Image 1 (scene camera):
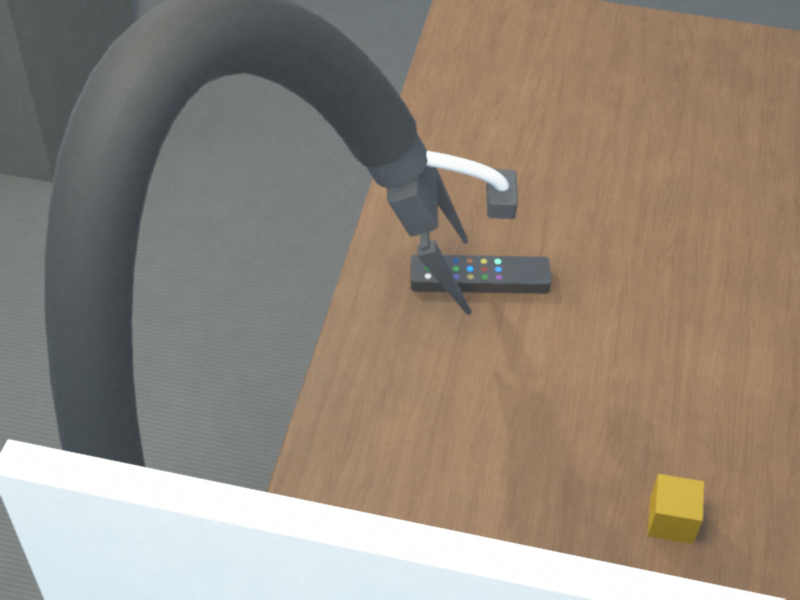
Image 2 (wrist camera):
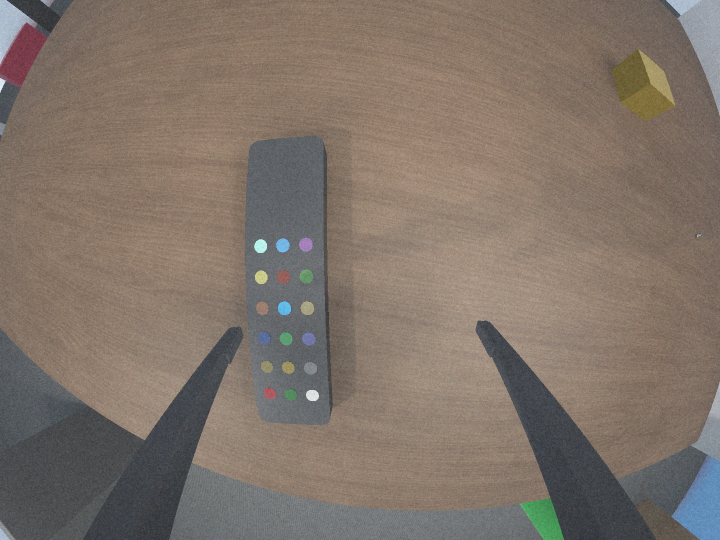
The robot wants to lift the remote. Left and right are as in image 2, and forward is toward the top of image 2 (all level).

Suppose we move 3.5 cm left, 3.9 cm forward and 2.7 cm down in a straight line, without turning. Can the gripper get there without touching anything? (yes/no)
yes
